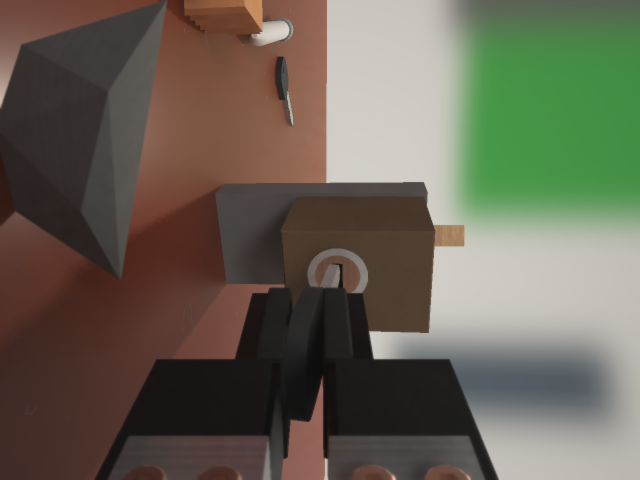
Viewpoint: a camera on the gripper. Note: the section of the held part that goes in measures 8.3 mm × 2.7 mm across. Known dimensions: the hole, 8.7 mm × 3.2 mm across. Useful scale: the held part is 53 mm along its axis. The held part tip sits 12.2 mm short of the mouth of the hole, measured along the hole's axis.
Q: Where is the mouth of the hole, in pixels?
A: (337,276)

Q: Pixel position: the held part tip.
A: (334,274)

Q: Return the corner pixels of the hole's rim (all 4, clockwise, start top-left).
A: (332,263), (342,263), (342,288), (332,288)

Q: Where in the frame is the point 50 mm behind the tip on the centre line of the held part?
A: (299,373)

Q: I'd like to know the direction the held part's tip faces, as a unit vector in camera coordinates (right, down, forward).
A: [0.16, -0.29, 0.94]

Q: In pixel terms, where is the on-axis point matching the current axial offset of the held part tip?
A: (334,295)

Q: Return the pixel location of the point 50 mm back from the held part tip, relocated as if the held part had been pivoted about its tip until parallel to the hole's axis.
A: (316,396)

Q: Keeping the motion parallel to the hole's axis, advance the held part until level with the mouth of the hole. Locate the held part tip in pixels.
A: (337,256)

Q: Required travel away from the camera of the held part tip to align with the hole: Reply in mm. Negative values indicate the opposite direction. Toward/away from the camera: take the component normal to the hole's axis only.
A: 6.7

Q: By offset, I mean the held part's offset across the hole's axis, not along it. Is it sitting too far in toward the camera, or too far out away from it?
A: Too far in toward the camera

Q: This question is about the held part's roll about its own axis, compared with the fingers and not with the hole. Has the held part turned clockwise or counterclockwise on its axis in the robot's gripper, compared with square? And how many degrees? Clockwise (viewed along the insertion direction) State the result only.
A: clockwise, 1 deg

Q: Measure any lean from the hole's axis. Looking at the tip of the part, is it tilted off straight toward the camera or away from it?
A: Away

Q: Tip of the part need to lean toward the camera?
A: Yes

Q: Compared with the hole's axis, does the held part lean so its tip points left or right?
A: right
